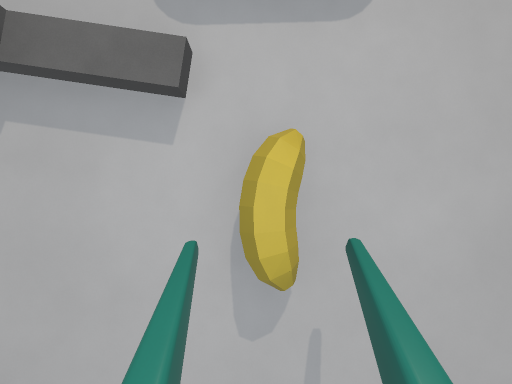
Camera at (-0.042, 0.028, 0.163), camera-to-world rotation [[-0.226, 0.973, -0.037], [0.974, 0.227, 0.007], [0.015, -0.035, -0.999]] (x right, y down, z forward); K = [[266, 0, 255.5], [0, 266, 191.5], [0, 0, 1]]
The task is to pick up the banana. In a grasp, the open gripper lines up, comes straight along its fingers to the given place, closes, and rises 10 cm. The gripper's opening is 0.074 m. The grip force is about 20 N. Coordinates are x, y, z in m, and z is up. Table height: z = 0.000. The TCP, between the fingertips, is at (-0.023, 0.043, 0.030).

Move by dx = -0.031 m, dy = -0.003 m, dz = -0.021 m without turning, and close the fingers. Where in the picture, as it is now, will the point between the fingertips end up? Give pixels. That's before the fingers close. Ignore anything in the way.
(276, 185)

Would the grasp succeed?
Yes.
